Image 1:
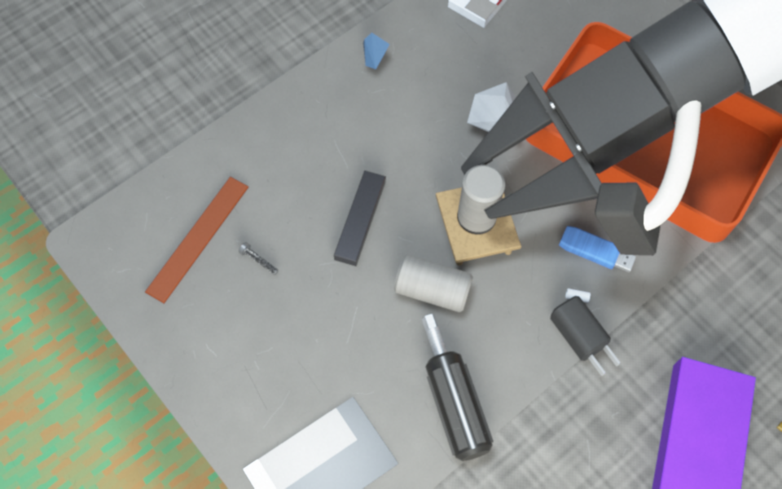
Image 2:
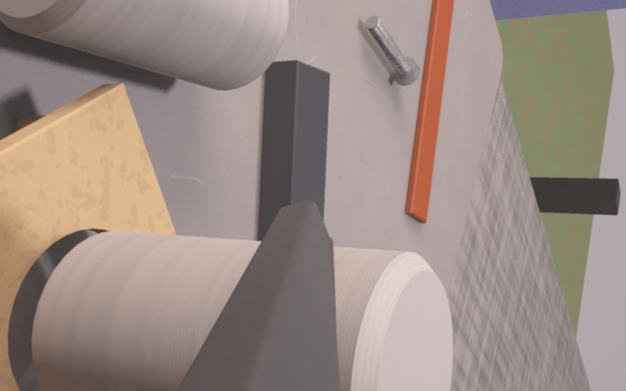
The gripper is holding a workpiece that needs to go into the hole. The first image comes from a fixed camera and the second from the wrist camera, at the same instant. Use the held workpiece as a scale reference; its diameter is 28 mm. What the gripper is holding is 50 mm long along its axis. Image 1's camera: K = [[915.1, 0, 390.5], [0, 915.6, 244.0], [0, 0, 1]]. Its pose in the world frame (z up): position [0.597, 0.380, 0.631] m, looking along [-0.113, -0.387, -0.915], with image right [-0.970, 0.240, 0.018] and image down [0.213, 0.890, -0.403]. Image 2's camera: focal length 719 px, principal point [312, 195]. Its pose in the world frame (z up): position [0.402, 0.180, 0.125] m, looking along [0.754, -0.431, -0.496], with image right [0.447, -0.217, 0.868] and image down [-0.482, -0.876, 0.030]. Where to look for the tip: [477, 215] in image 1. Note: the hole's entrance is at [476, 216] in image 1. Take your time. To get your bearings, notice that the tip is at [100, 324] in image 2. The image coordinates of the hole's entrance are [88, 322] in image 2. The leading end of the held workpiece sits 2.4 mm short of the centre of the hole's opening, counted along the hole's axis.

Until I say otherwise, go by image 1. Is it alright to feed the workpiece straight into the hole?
Yes. It's lined up and straight, so slide it straight in.
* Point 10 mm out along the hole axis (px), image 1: [478, 210]
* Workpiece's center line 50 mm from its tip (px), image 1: [484, 182]
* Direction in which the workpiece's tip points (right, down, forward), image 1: [-0.01, 0.40, 0.91]
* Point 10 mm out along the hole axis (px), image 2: [138, 330]
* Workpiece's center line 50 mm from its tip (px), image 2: [417, 374]
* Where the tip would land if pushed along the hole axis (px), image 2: [88, 322]
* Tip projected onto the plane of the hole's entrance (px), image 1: [476, 216]
